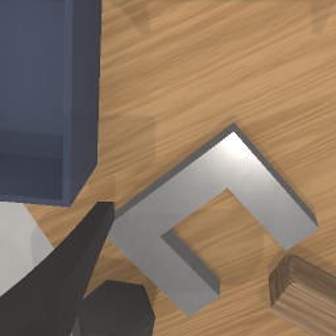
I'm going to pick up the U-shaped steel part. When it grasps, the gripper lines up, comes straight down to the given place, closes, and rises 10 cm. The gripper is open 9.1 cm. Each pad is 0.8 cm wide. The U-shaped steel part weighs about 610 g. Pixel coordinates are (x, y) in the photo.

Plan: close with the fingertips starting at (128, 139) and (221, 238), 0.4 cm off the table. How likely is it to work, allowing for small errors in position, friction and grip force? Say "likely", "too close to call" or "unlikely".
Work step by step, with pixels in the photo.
Way in: clear.
The fingers overlap it by 0.9 cm from their tips.
Width at the pads: 2.6 cm
Once gripped, the pads press on it head-on.
Weight: about 610 g
Center of mass: (203, 215), 2.3 cm horizontally from the middle of where it's gripped
The pads can hold that.
Answer: likely
